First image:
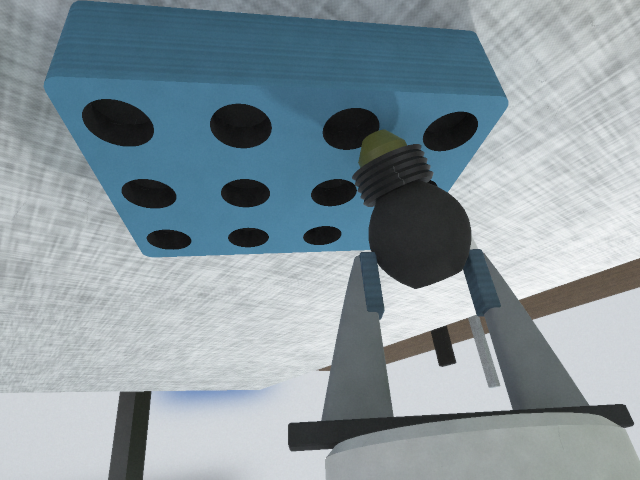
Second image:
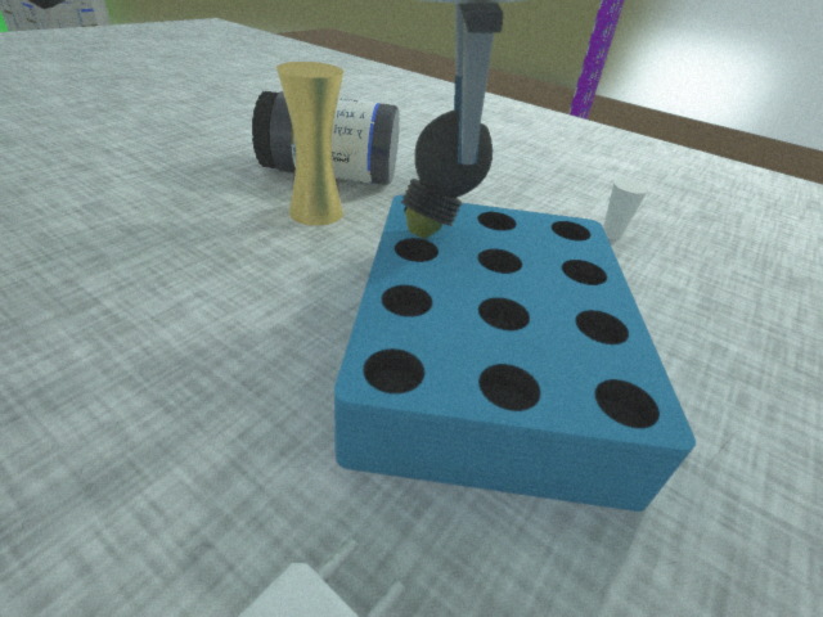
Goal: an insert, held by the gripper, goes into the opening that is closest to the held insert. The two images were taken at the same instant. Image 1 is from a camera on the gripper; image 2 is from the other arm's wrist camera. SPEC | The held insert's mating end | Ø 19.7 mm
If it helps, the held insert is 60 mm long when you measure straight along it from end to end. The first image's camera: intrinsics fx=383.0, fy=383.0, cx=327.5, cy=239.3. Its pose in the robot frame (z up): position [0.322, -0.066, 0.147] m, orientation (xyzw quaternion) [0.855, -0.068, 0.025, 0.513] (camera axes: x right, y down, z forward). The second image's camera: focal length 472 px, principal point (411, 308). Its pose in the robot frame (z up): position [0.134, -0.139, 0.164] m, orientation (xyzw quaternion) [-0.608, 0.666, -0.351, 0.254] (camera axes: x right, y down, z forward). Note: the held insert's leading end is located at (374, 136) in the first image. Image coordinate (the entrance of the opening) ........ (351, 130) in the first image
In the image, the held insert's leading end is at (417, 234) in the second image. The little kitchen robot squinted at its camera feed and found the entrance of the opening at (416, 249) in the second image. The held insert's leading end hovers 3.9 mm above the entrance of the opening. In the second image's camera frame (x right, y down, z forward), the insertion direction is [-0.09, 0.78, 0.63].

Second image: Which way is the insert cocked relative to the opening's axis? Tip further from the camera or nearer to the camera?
Nearer
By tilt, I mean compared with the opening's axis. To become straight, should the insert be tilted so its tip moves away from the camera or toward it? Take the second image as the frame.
It should be tilted so its tip moves away from the camera.
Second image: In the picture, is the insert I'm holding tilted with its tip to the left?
Yes
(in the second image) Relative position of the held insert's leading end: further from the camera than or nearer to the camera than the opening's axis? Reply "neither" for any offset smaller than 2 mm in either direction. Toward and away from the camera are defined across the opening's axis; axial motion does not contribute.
Further
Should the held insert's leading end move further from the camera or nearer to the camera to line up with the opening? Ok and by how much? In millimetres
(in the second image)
Nearer, 9 mm
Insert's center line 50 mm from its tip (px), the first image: (427, 255)
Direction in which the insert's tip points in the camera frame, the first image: [-0.38, -0.92, 0.10]
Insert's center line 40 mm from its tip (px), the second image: (451, 159)
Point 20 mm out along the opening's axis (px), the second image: (420, 213)
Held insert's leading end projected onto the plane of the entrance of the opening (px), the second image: (416, 240)
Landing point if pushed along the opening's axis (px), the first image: (372, 129)
